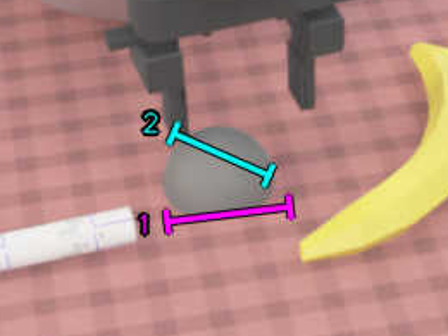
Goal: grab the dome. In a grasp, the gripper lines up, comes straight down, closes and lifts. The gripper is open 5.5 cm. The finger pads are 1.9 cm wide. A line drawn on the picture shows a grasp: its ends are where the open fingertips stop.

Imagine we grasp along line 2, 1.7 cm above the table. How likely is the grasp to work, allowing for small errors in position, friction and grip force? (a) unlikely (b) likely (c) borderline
a
